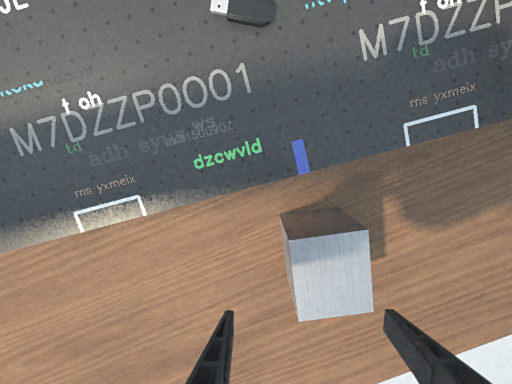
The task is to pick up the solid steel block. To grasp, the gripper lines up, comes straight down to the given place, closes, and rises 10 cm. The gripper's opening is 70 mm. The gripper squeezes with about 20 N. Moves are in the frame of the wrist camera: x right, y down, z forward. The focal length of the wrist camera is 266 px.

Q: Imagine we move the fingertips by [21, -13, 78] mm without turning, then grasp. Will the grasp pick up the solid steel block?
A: Yes.

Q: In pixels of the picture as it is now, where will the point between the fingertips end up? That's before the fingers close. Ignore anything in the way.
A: [315, 253]
